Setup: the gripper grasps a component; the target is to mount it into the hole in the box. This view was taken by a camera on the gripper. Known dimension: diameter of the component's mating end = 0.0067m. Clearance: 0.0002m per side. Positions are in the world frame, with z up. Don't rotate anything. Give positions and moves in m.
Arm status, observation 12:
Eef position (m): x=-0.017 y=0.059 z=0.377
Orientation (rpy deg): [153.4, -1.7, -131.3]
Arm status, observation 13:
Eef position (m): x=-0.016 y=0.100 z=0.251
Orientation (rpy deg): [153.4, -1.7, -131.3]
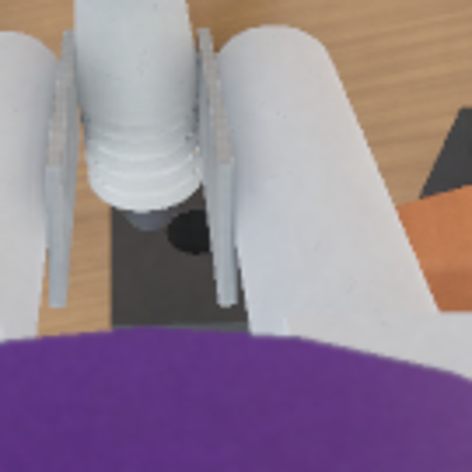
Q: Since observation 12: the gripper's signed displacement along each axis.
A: x=0.001 y=0.041 z=-0.126
